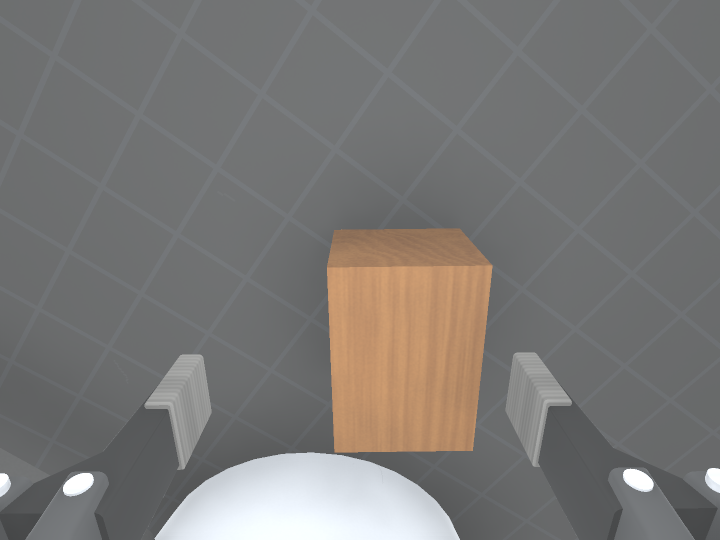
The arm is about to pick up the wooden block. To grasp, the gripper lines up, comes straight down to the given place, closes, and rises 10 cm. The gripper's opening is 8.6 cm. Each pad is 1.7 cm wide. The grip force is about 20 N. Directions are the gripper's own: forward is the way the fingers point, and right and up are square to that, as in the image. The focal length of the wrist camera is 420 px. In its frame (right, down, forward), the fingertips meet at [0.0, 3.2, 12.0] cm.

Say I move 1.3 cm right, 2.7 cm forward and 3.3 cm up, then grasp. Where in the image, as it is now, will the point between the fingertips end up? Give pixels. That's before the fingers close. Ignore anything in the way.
[397, 244]

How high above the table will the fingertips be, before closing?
1.3 cm

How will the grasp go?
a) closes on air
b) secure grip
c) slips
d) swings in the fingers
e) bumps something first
b

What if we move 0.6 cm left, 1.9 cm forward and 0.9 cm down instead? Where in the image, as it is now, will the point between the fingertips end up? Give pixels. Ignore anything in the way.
[341, 371]

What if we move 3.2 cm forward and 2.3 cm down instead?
[358, 384]

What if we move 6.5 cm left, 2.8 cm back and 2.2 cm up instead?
[40, 378]

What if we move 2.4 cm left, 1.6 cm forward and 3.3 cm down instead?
[290, 436]

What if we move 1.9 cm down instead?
[358, 435]

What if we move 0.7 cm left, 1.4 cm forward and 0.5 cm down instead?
[335, 370]
